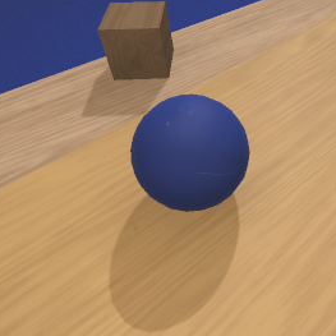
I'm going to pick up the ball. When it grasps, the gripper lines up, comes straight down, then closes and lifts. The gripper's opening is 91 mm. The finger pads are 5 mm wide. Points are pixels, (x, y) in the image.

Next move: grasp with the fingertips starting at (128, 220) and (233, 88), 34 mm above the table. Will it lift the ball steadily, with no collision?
Yes
